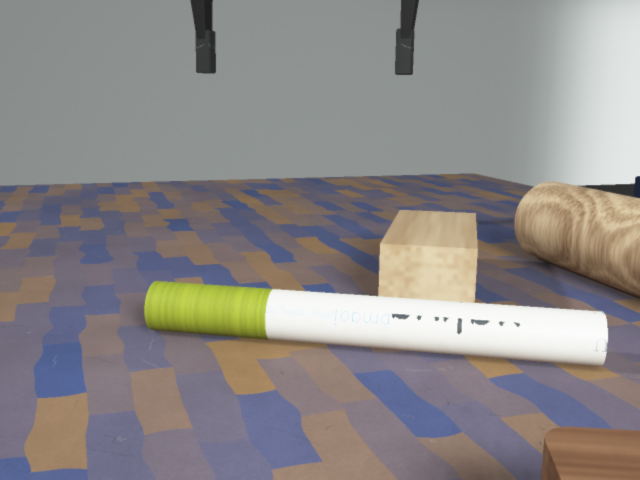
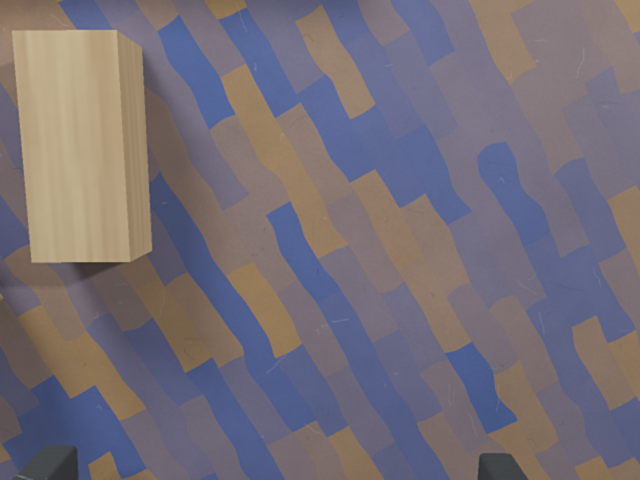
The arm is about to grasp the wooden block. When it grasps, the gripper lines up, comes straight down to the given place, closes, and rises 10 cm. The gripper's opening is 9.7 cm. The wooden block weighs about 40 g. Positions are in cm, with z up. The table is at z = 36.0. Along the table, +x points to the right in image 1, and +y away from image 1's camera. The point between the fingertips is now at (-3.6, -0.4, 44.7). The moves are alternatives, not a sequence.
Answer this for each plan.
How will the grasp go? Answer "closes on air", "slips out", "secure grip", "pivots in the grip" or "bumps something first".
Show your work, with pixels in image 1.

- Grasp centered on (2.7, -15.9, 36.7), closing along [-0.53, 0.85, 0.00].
Open fingertips: (391, 282) and (610, 364)
Their height above the table: 0.7 cm
Way in: a finger hits the wooden block at (399, 235).
Answer: bumps something first

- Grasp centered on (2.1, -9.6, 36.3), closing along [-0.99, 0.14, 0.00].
Open fingertips: (317, 271) and (553, 282)
Their height above the table: 0.3 cm
Way in: clear.
The fingers overlap it by 2.1 cm from their tips.
Width at the pads: 3.4 cm
Once gripped, the pads press on it head-on.
Weight: about 40 g
Center of mass: (432, 255), 0.1 cm horizontally from the middle of where it's gripped
The pads can hold that.
Answer: secure grip
